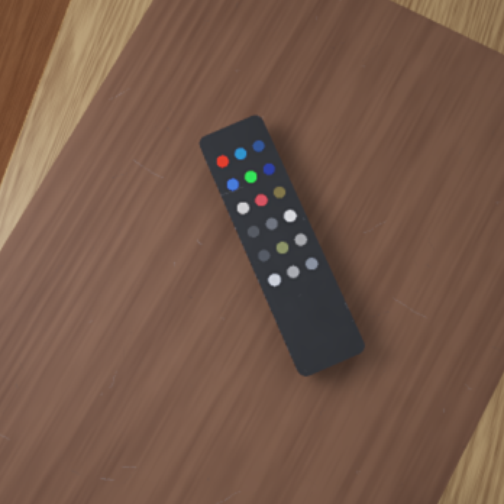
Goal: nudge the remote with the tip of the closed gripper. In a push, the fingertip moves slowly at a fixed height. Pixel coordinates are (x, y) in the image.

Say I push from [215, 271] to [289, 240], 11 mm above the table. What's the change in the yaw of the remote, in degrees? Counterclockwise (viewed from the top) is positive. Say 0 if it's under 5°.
0
